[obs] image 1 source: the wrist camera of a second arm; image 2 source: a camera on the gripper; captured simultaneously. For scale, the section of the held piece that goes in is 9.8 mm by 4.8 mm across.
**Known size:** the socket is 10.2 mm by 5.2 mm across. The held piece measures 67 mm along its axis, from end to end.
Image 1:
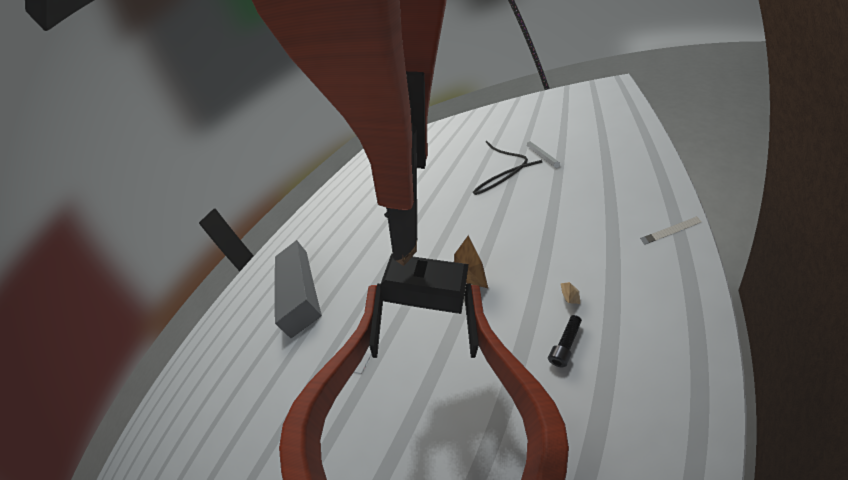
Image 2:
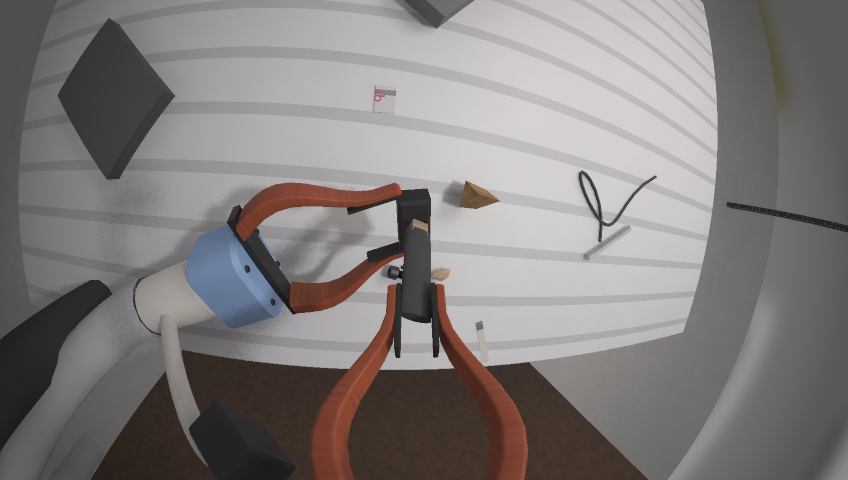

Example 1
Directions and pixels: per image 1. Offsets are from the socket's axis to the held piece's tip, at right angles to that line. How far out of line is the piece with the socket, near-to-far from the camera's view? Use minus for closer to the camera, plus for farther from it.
+1 mm
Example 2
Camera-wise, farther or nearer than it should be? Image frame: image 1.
Farther
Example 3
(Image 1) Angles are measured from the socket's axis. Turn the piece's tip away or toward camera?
toward
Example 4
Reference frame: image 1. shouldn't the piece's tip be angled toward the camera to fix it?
yes
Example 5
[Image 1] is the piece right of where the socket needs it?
no
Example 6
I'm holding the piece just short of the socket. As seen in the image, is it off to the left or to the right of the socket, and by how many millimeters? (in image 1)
To the left, 6 mm
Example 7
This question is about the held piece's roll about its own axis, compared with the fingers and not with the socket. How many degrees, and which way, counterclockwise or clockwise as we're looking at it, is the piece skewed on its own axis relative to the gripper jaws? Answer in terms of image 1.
26 degrees clockwise
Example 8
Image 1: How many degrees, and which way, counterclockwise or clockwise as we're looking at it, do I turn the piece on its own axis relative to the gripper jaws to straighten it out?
26 degrees counterclockwise
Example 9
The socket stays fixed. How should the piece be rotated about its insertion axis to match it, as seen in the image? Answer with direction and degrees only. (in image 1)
counterclockwise 26 degrees
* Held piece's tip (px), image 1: [406, 256]
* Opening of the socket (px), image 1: [420, 268]
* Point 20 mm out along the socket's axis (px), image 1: [419, 239]
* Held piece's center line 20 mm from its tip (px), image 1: [404, 231]
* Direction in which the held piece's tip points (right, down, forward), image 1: [-0.01, 0.56, 0.83]
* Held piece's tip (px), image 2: [418, 224]
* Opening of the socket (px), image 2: [417, 225]
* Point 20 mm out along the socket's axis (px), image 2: [422, 244]
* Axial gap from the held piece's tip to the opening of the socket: 8 mm
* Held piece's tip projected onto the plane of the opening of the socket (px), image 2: [417, 216]
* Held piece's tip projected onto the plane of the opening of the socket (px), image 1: [407, 267]
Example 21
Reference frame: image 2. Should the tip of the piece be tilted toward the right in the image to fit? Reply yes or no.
no
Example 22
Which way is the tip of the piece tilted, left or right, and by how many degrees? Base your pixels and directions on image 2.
Right, 10 degrees
